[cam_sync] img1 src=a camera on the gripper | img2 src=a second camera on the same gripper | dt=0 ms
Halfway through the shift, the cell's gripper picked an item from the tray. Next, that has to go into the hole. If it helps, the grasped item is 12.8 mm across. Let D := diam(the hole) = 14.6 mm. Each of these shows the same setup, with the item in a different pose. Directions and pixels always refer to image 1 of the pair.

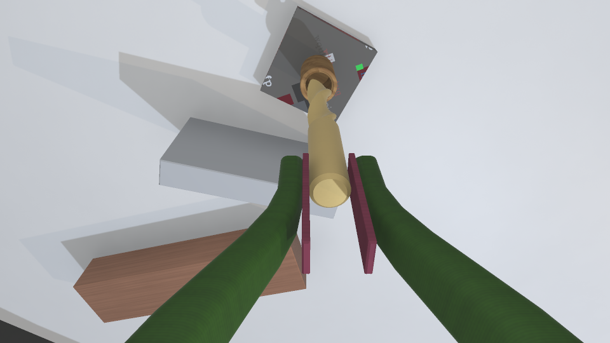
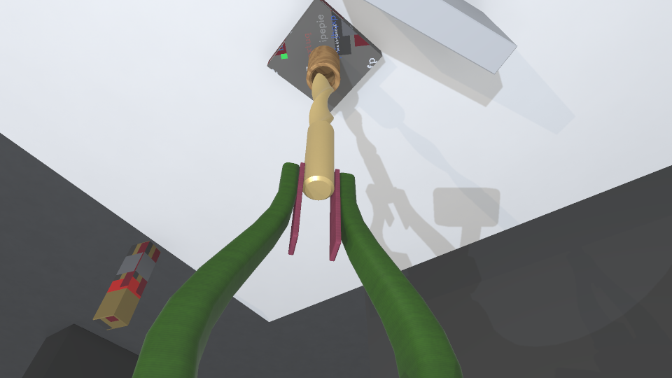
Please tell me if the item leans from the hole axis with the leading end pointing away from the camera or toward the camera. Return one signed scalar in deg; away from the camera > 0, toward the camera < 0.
0.0
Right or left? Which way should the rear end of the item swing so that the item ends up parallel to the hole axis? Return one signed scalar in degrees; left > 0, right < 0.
0.0
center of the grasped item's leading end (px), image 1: [318, 88]
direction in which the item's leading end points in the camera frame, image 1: [0.00, -0.52, 0.85]

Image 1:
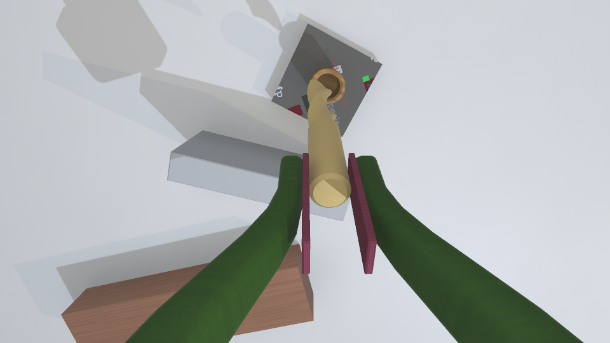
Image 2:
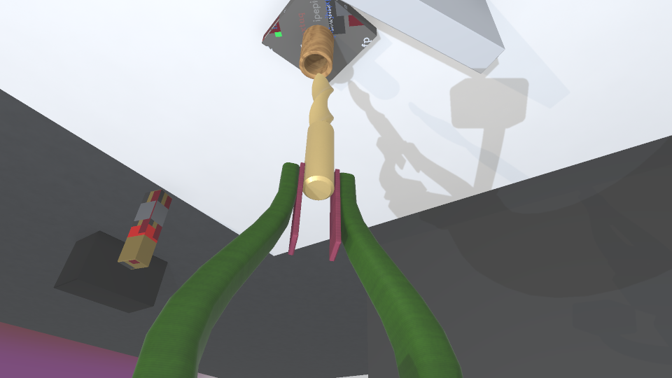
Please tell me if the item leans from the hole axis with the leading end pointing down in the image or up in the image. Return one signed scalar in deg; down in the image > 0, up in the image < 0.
-13.2
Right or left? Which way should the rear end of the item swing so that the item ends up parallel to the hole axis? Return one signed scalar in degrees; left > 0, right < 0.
1.0
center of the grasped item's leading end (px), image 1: [318, 88]
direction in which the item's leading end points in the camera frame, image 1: [0.00, -0.52, 0.85]

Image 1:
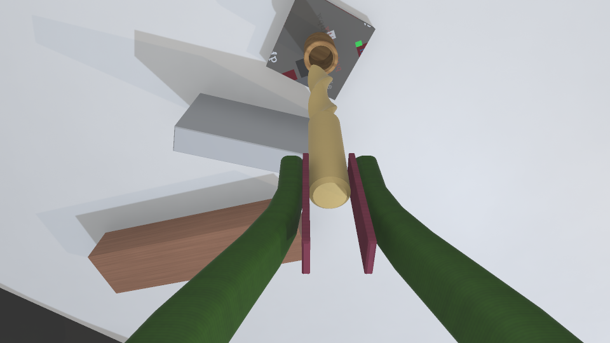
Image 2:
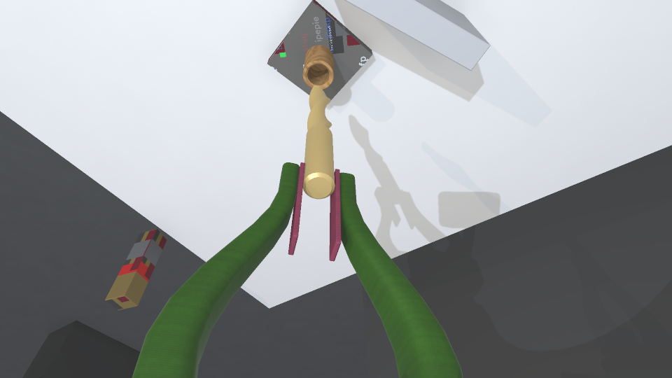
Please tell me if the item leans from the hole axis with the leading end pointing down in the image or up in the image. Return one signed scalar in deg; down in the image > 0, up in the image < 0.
-5.2
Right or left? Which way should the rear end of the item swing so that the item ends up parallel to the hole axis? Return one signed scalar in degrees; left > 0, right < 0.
-0.2
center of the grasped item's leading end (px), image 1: [319, 73]
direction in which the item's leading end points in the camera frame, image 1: [0.00, -0.60, 0.80]

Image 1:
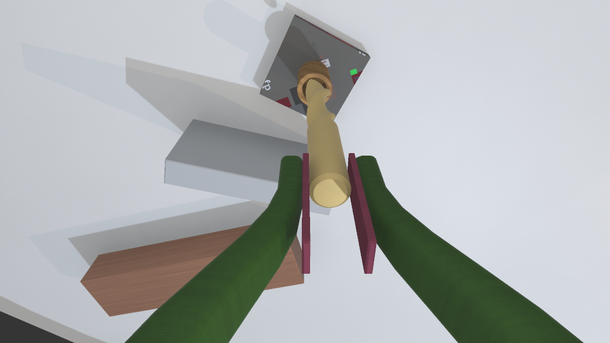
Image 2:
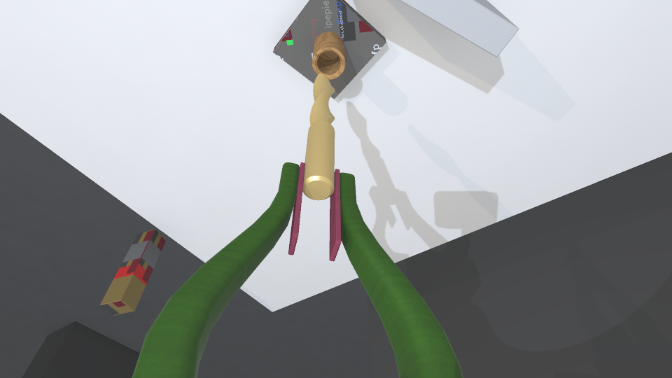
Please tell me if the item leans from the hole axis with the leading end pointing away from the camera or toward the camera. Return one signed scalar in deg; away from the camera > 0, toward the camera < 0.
-0.1
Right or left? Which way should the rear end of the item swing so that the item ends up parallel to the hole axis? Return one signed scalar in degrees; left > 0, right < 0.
0.5
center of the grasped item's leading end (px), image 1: [317, 88]
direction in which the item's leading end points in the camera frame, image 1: [-0.01, -0.52, 0.85]
